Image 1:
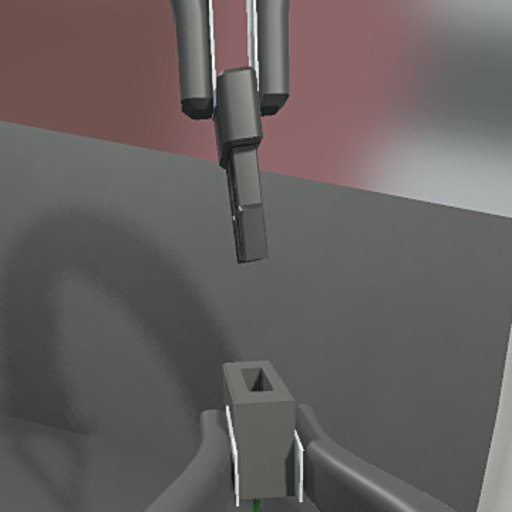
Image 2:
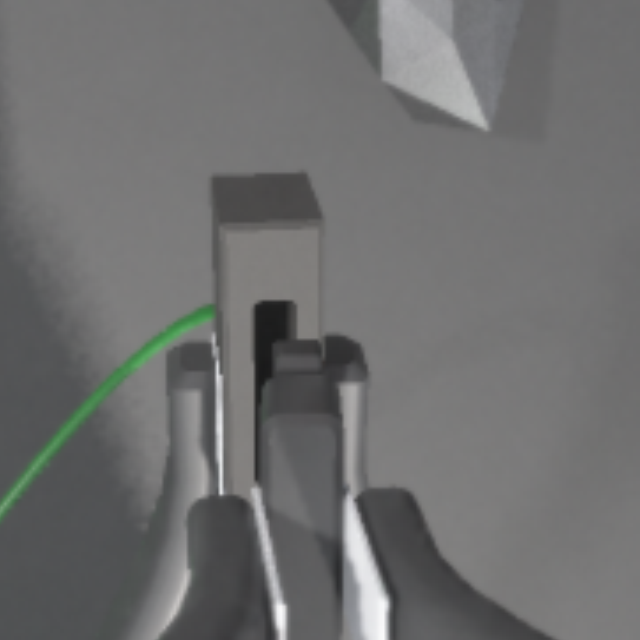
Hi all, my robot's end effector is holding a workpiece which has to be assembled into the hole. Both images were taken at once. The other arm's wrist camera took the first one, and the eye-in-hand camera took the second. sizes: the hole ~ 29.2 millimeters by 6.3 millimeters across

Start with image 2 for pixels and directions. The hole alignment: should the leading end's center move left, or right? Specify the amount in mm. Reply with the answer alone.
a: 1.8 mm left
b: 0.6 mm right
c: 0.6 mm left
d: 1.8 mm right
a
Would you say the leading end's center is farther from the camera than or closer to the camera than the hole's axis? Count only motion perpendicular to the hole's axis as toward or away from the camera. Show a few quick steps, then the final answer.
Image 2: leading end at x=298, y=437, hole at x=275, y=396
Image 1: leading end at x=251, y=261, hole at x=255, y=378
Let g be the gap along the axis, d the offset away from image 2's camera, and s the offset to the right in image 2
s ≈ 1.8 mm
In image 2 it looks 5.8 mm out along the axis: 0.39 g + 0.92 d - 0.01 s = 5.8
In image 1 it looks 30.0 mm out along the axis: 0.98 g - 0.2 d + 0.06 s = 30.0
Solving: g = 29.3 mm, d = -6.1 mm
So: closer
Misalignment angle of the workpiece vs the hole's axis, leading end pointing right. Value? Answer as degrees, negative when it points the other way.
4
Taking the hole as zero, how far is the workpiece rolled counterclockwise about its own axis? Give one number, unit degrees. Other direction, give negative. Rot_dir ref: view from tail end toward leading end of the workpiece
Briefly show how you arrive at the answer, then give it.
Across its leading end, its midline runs from x=275, y=437 to x=320, y=437
Matched to the hole, that would run from x=275, y=437 to x=320, y=437
So it's rolled about 0°
So: 0
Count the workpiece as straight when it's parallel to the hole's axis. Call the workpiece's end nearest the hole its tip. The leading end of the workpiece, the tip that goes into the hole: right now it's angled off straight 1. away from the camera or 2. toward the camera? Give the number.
1
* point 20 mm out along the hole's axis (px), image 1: x=253, y=301
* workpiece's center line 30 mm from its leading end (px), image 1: x=236, y=131
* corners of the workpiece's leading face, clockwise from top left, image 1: x=237, y=264, x=244, y=260, x=268, y=257, x=258, y=261
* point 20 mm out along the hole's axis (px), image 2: x=288, y=452
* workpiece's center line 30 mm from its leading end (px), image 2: x=301, y=527
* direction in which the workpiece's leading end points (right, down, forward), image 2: [0.03, -0.48, 0.88]
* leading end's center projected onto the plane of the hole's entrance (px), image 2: x=278, y=355
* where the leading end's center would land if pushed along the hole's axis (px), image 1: x=255, y=373
